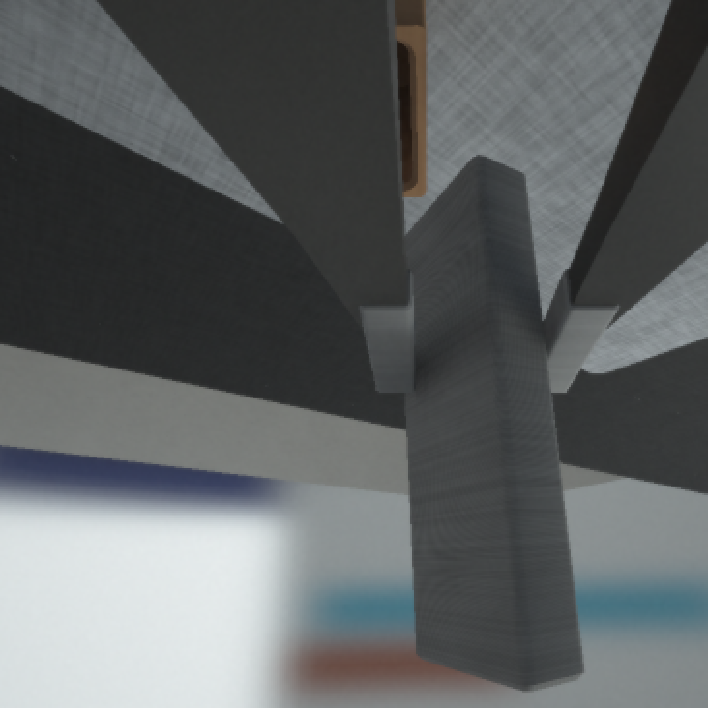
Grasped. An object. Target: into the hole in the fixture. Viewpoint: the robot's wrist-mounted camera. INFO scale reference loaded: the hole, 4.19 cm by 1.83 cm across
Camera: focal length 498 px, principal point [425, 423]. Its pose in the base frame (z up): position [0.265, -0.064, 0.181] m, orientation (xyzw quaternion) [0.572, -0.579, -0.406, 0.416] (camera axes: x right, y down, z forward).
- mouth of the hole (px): [376, 127]
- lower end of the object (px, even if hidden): [455, 210]
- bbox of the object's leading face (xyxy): [401, 153, 520, 252]
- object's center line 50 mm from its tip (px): [470, 393]
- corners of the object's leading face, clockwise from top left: [477, 153], [520, 172], [439, 252], [401, 241]
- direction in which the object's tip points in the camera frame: [-0.05, -0.97, 0.24]
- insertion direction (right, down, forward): [-0.02, -0.95, 0.32]
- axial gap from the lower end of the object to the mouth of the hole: 23.0 mm
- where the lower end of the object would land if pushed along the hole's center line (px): [452, 142]
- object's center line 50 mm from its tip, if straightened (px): [463, 387]
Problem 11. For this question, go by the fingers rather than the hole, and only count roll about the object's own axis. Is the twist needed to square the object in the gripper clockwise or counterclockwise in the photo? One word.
counterclockwise
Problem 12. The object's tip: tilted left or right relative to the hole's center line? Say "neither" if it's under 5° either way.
neither
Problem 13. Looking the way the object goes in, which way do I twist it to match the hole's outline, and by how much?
Counterclockwise, 30.2°
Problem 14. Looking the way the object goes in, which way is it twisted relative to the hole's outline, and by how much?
Clockwise, 30.2°
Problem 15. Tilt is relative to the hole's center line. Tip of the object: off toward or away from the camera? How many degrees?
Toward, 4.8°
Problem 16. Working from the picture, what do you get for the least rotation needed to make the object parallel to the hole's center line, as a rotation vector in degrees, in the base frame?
[-2, 5, 0]
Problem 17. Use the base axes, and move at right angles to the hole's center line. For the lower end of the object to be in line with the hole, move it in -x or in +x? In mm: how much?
+x, 5.2 mm
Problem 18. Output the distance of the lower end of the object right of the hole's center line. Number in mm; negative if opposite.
+20.5
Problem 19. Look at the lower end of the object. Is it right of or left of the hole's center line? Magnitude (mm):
right, 20.5 mm
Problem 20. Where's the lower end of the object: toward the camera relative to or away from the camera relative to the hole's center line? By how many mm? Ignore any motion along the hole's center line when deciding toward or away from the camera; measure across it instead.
away, 5.0 mm
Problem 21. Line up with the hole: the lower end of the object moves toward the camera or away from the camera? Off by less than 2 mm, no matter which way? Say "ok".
toward
